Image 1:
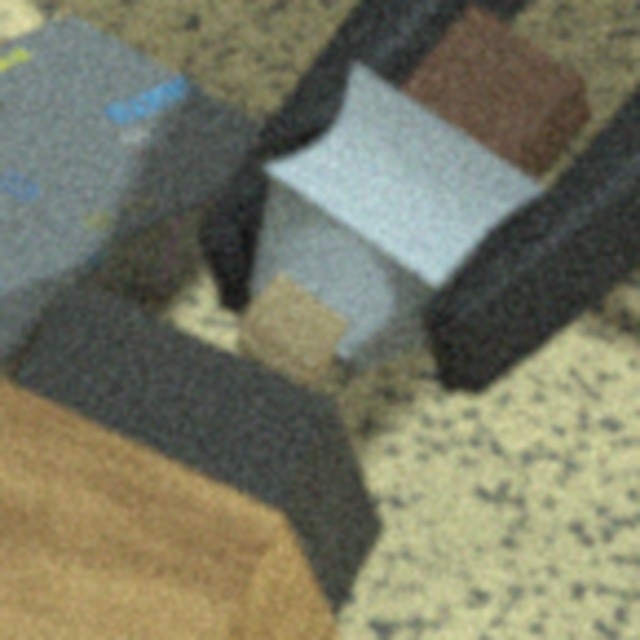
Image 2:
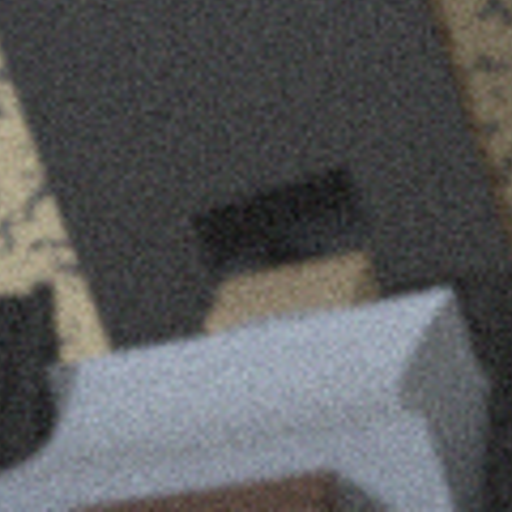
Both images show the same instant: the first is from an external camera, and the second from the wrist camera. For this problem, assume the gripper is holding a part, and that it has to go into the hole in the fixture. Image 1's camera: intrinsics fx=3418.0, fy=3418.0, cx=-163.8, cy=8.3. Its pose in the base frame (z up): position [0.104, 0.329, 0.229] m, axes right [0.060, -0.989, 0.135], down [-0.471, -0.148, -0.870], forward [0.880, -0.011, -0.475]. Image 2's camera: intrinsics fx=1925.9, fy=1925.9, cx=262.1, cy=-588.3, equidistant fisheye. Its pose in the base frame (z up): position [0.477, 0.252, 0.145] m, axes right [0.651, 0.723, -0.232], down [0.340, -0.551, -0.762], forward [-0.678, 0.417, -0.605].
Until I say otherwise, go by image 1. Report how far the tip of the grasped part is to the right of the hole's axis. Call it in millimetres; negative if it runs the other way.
-0.6

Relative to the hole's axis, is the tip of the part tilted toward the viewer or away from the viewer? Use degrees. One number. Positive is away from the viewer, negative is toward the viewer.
3

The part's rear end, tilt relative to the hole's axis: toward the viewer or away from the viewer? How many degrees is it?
3 deg toward

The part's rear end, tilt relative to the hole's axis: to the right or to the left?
Right

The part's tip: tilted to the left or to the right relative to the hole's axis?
Left

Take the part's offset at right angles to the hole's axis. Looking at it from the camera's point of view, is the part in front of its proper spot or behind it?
behind

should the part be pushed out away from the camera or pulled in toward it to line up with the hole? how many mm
pulled in toward the camera, 2.2 mm
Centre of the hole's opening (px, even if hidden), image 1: [246, 428]
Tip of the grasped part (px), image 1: [268, 376]
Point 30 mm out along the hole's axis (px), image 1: [372, 195]
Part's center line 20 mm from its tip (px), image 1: [382, 240]
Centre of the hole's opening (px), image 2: [295, 263]
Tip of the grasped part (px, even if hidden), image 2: [321, 315]
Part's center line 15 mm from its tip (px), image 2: [283, 418]
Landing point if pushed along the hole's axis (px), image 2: [318, 281]
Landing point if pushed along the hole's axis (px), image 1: [239, 429]
